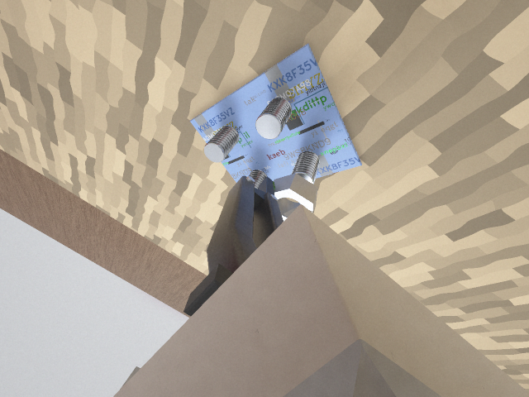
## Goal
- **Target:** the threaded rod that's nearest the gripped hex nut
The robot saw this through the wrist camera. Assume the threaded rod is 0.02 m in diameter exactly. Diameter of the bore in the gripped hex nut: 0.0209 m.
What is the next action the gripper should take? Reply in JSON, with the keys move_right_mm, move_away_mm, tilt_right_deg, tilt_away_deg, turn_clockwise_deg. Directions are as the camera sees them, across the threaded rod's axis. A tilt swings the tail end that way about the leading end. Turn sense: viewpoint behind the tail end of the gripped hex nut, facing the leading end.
{"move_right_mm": 2.1, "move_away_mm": 2.4, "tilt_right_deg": 1, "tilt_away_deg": -2, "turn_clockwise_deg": 0}
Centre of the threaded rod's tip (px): (301, 182)
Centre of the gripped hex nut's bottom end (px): (295, 192)
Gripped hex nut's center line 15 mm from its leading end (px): (290, 206)
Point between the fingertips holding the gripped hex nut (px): (288, 201)
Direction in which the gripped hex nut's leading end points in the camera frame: [0.35, -0.65, 0.68]
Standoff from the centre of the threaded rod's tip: 16 mm
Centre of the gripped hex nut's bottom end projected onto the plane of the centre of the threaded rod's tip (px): (299, 179)
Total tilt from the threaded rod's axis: 3°
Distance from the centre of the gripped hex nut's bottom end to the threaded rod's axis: 3 mm
